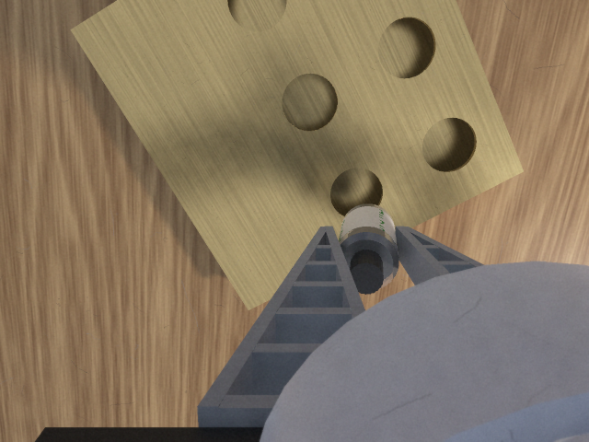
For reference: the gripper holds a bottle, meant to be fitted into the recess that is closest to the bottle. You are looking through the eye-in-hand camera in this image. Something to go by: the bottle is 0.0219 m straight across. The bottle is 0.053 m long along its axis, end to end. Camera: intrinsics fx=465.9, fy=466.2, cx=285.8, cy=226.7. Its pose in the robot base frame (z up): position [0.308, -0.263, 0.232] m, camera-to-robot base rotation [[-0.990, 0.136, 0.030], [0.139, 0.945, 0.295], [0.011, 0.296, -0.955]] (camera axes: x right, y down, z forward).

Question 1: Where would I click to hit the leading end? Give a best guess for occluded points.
[367, 227]
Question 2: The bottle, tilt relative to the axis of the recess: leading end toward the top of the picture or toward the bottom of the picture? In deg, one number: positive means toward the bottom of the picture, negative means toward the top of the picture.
-1
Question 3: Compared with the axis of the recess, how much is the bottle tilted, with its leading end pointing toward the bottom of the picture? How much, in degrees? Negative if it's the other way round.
-1
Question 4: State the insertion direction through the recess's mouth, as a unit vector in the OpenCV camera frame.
[-0.01, -0.30, 0.96]
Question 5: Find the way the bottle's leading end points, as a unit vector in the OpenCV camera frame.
[0.17, -0.31, 0.94]
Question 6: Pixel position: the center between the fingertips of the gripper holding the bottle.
[363, 239]
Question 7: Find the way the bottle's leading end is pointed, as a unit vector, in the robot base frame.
[-0.19, 0.01, -0.98]
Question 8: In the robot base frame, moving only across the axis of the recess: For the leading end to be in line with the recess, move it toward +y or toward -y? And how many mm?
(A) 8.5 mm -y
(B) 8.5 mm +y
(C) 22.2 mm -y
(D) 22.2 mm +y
A
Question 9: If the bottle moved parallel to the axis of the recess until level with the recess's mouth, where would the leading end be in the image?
[357, 211]
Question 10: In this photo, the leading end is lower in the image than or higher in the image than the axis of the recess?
Lower
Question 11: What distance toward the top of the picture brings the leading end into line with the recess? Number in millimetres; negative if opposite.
+8.4
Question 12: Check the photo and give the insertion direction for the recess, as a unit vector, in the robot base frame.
[0.00, 0.00, -1.00]
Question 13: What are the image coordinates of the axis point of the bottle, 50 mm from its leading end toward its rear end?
[366, 275]
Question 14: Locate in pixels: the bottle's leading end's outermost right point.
[389, 228]
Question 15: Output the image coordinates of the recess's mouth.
[356, 193]
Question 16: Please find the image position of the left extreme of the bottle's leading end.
[346, 226]
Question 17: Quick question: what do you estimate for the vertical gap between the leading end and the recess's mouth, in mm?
26.2 mm
